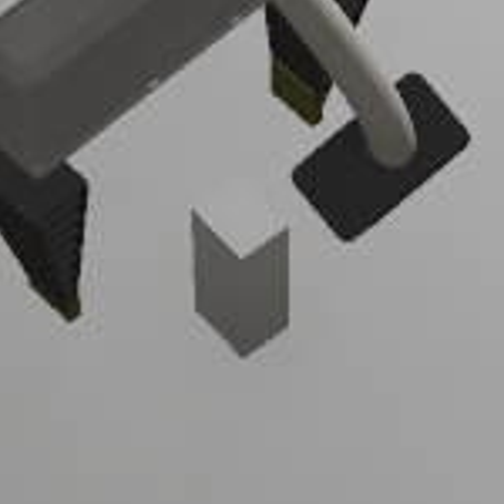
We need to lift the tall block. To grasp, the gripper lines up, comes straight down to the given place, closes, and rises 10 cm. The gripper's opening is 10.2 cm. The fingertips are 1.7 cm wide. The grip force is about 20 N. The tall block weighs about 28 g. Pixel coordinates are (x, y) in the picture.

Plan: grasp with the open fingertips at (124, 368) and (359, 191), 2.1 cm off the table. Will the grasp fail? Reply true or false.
false
